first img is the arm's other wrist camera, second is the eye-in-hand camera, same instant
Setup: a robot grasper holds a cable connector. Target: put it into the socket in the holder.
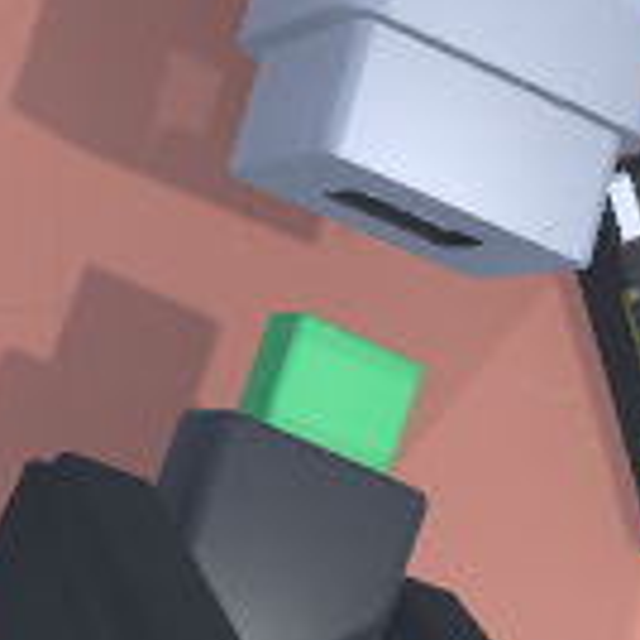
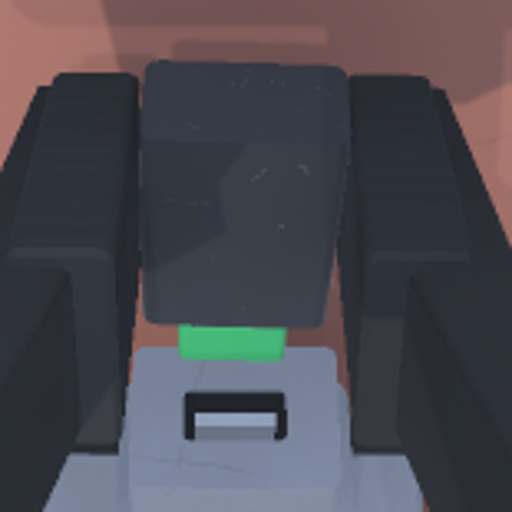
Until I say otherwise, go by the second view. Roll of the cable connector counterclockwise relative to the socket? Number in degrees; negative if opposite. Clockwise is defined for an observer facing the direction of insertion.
-1
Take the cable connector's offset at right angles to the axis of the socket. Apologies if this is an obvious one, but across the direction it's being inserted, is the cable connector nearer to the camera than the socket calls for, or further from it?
further
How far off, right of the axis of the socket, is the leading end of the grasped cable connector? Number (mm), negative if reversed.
-0.4
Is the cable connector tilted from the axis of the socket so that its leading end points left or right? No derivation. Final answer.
left
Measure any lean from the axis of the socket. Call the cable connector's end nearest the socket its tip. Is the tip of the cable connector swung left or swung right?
It's swung left.
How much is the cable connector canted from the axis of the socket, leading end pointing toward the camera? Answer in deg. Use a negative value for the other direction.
0
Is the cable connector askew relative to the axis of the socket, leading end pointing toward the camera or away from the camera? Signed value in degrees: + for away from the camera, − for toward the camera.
0
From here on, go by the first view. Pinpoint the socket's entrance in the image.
(404, 219)
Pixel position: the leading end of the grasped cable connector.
(347, 339)
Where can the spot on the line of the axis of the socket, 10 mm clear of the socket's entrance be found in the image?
(363, 355)
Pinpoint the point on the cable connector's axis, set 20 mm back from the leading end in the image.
(251, 604)
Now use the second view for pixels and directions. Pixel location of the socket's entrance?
(235, 415)
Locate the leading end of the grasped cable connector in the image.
(231, 337)
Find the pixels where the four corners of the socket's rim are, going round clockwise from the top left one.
(183, 390), (286, 390), (287, 441), (182, 440)
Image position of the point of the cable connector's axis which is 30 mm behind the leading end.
(243, 147)
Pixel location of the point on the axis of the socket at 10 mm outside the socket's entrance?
(235, 366)
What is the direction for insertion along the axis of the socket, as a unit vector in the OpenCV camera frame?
[0.01, 0.63, 0.78]
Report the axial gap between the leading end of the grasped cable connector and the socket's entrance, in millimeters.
8.6 mm
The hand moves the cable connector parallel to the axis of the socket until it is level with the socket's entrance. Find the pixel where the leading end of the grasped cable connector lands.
(231, 381)
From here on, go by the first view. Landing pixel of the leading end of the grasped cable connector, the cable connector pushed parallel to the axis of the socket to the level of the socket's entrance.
(381, 225)
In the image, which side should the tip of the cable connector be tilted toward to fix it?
Left
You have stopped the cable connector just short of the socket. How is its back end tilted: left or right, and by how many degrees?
Left, 2°
